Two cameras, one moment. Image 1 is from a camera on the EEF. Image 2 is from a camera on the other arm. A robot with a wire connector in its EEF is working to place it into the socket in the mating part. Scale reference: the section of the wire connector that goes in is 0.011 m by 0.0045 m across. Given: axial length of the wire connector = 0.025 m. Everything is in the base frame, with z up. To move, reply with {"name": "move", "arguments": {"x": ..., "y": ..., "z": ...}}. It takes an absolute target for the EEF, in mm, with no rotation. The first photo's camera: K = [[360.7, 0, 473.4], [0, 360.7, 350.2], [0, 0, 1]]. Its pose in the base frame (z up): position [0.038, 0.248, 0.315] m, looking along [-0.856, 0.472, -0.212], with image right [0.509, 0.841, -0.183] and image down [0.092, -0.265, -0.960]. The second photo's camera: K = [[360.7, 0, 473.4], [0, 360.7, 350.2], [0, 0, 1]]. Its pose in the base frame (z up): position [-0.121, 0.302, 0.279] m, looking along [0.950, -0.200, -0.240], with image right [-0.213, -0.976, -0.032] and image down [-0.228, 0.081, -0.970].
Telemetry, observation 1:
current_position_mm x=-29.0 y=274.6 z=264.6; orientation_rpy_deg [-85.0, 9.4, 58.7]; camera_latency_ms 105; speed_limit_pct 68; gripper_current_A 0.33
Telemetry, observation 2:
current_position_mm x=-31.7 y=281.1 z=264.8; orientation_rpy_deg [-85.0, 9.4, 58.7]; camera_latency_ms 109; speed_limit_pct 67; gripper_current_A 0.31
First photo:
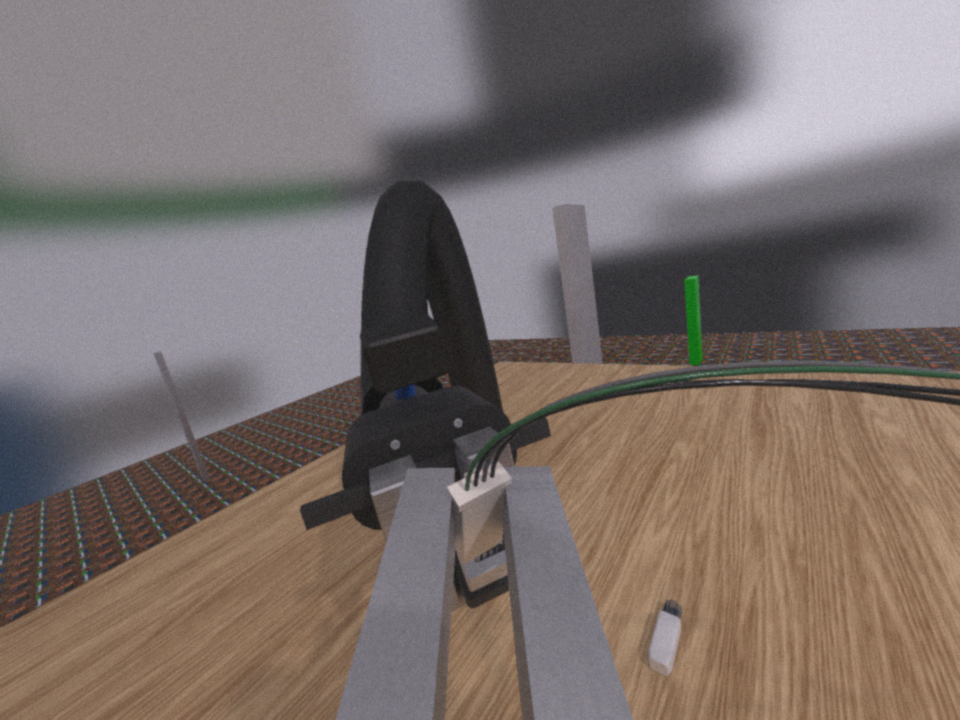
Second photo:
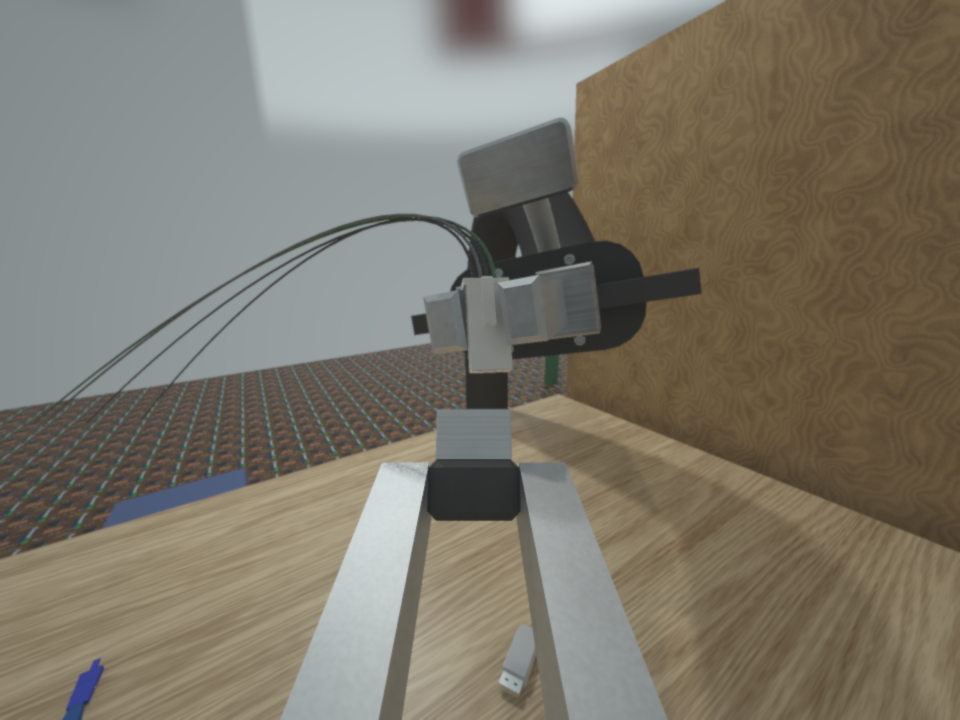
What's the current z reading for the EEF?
264.8

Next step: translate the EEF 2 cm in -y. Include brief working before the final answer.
Now at x=-31.7 y=281.1 z=264.8
Move by x=0.0 y=-20.0 z=0.0
x: -31.7 + 0.0 = -31.7
y: 281.1 - 20.0 = 261.1
z: 264.8 + 0.0 = 264.8
Final answer: {"name": "move", "arguments": {"x": -31.7, "y": 261.1, "z": 264.8}}

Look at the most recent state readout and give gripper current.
0.31 A

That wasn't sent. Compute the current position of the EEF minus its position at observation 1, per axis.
x=-2.7 y=6.5 z=0.2
